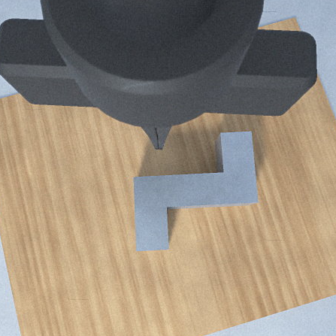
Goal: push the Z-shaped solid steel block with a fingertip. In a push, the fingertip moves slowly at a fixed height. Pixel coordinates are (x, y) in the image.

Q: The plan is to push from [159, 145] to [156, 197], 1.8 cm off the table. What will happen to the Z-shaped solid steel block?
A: It slides, and turns counterclockwise by about 20° (seen from above).
